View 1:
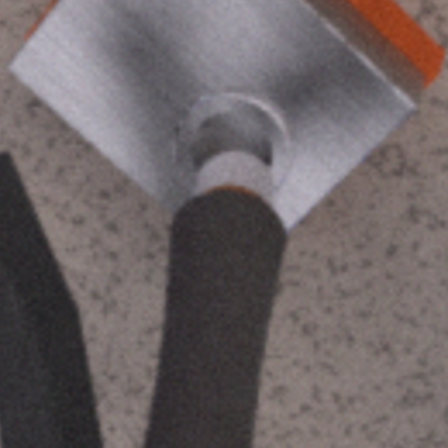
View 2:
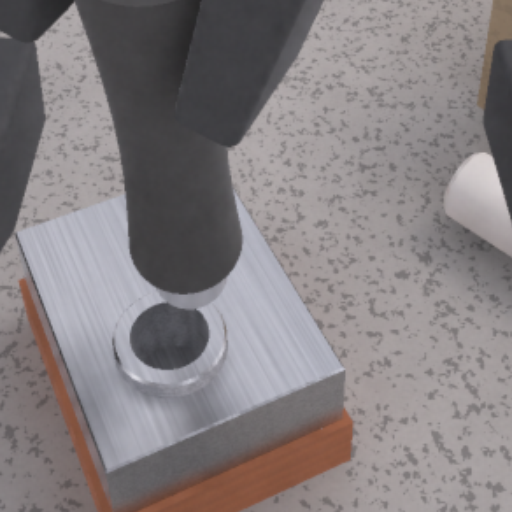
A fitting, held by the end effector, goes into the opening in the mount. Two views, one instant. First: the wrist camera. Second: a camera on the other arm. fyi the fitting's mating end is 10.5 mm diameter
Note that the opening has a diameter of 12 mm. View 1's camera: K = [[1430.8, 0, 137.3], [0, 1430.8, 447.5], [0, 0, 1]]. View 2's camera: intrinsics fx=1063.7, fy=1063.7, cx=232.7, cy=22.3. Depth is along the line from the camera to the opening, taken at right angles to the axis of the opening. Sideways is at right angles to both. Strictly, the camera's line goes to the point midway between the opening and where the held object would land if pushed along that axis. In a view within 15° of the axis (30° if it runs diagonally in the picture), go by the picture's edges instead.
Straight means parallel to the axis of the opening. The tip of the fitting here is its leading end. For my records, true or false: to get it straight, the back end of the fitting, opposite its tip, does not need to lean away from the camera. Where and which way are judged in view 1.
True

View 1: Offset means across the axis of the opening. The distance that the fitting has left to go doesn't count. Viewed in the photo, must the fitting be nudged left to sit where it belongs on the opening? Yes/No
Yes

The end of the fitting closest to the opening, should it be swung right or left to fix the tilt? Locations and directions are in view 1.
It should be swung right.

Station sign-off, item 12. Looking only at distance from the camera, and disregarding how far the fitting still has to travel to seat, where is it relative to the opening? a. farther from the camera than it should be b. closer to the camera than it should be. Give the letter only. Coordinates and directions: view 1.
b

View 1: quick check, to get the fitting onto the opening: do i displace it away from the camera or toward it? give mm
away from the camera, 3.0 mm
